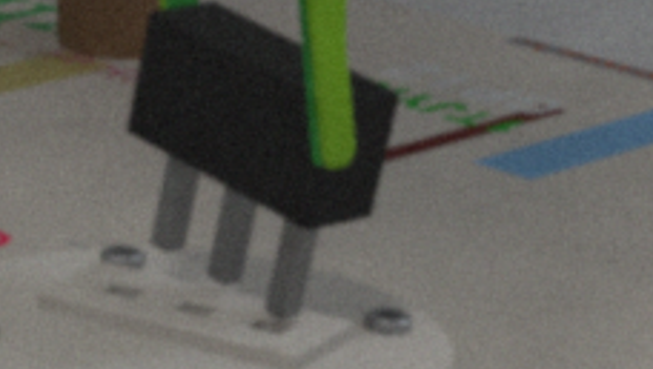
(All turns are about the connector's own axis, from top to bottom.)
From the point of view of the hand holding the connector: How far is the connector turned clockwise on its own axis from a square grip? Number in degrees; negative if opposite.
-17
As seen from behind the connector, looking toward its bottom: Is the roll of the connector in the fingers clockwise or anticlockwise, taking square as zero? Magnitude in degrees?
anticlockwise, 17°
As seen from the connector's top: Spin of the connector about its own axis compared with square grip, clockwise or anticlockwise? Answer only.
anticlockwise
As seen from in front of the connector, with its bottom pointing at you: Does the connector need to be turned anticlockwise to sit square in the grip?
yes
